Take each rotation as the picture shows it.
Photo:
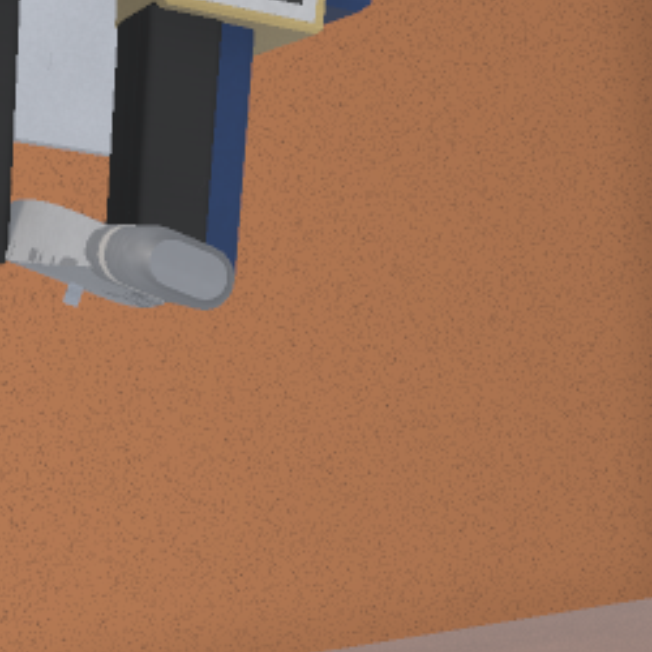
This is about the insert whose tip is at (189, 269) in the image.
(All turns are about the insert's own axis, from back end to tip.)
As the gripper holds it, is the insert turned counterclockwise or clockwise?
clockwise

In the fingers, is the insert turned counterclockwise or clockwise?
clockwise
